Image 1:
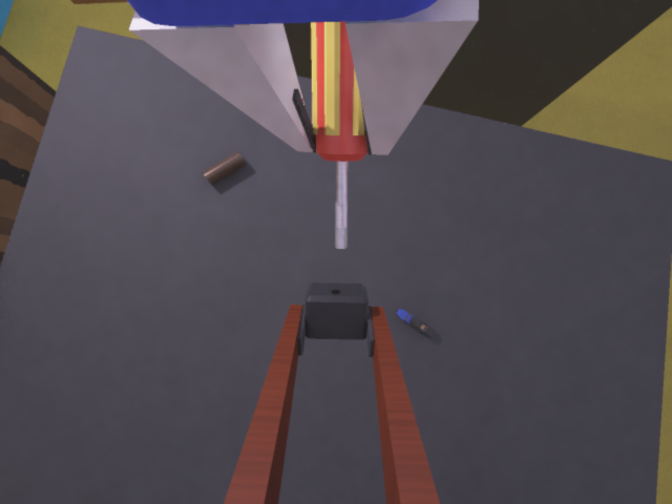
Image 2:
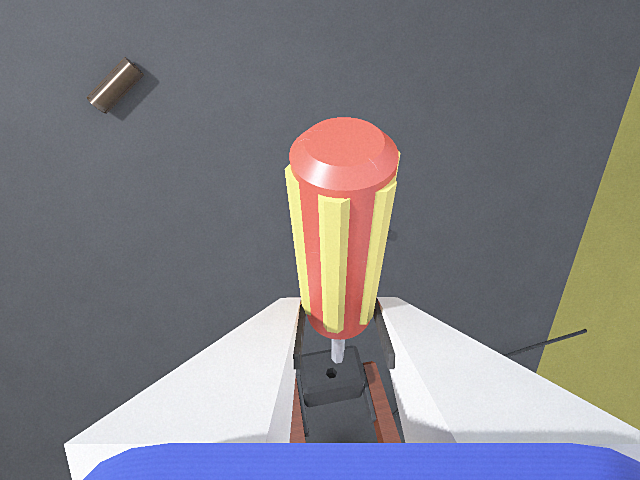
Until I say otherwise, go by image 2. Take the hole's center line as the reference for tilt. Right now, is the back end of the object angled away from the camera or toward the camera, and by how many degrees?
Toward the camera, 2 degrees
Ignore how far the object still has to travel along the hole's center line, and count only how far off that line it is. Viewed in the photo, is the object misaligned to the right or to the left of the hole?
Right
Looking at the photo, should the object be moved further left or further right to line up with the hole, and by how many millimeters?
Further left, 3 mm
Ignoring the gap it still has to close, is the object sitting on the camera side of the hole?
Yes
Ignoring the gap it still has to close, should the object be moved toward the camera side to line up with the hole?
No
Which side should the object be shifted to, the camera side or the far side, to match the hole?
The far side, 3 mm.
